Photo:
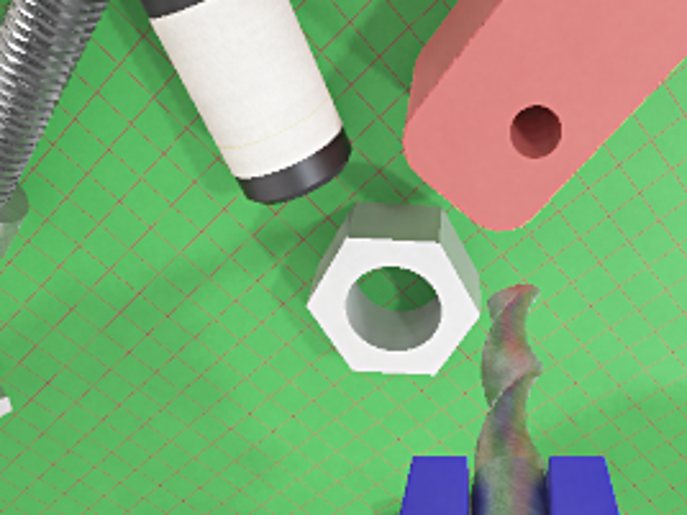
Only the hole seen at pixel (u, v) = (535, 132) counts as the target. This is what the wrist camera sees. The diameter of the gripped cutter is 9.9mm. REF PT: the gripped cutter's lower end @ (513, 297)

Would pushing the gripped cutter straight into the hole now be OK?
Not yet. Tilt the gripped cutter's rear end 2° right and 2° farther from the camera, pivoting on its leading end. Move the gripped cutter 7.0 mm right and 13.8 mm closer to the camera. Then push it straight in.

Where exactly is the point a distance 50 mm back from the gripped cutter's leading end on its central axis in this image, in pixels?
(509, 479)

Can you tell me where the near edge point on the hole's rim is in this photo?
(533, 105)

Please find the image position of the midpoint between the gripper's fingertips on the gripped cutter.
(506, 484)

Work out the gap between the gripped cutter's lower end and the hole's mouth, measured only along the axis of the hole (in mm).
37.8 mm

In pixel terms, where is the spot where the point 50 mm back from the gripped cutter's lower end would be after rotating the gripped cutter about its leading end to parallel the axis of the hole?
(525, 488)

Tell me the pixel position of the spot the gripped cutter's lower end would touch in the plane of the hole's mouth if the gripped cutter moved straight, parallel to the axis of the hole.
(507, 204)

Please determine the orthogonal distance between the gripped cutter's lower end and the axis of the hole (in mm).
15.5 mm
